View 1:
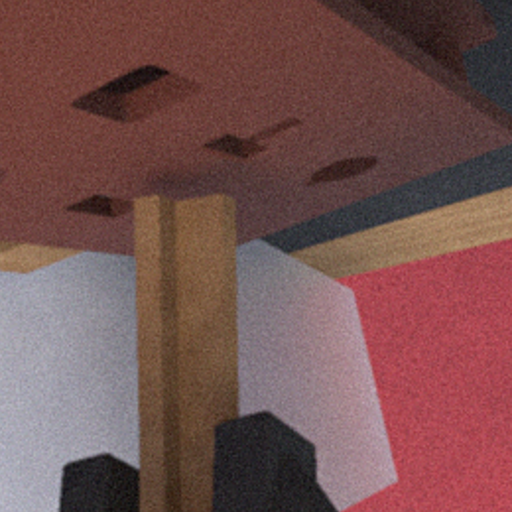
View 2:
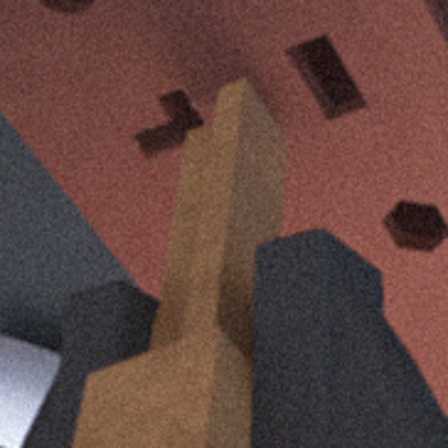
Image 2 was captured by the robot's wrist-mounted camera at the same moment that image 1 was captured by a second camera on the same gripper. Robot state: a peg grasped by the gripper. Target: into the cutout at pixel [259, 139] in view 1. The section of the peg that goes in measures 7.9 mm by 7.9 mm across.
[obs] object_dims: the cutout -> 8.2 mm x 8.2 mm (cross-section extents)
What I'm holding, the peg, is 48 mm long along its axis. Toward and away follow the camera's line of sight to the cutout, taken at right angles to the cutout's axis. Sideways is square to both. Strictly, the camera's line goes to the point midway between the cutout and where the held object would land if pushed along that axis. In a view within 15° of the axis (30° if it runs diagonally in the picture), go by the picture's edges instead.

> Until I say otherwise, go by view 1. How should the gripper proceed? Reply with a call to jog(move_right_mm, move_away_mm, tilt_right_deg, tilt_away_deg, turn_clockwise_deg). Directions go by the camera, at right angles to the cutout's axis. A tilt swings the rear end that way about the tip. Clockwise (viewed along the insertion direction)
jog(7.4, -4.3, 12, 1, -2)
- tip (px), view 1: (192, 203)
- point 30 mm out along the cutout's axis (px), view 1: (335, 460)
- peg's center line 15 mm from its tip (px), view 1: (195, 360)
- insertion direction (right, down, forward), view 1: [-0.23, -0.97, -0.01]
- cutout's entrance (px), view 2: (170, 135)
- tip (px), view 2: (230, 126)
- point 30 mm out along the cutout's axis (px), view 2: (51, 346)
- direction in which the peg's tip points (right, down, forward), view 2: [0.02, -0.70, 0.71]
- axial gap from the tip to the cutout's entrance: 3.0 mm
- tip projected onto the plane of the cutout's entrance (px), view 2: (239, 108)
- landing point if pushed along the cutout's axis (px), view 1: (185, 172)
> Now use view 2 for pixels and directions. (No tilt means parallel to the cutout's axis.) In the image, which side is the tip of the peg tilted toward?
Left
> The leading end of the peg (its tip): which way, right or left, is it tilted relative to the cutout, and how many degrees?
Left, 11°
